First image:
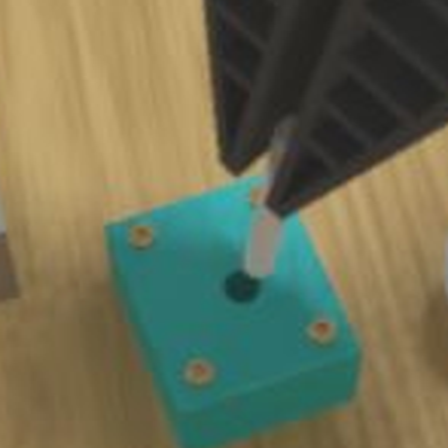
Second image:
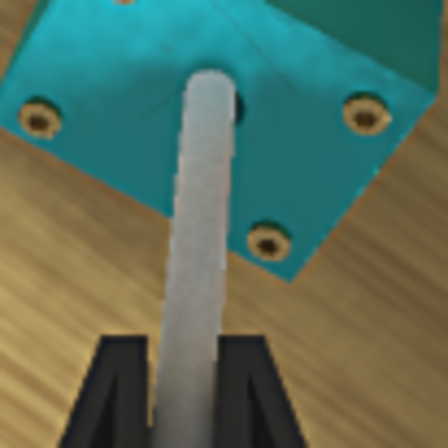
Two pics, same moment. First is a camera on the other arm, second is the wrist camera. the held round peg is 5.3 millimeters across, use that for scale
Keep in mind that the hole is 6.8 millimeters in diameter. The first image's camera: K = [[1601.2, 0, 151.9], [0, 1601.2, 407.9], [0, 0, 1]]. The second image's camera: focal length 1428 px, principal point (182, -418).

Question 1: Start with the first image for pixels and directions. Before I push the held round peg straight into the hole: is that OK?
No. Swing the held round peg's back end 6° left and 5° away from the camera, pivoting on its tip. Shift the held round peg 2.7 mm left and 3.2 mm toward the camera. Then push it straight in.
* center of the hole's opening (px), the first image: (242, 286)
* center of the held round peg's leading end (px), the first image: (258, 264)
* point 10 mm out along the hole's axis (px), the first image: (242, 257)
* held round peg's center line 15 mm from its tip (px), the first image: (268, 225)
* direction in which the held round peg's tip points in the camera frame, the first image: [-0.05, 0.35, 0.94]
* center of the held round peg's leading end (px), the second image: (210, 90)
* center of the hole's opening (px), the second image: (214, 106)
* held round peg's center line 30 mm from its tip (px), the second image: (191, 331)
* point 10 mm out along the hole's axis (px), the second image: (197, 174)
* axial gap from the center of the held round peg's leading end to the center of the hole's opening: 2.3 mm
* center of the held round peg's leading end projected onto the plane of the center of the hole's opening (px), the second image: (214, 75)
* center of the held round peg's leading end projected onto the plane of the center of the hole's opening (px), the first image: (258, 271)
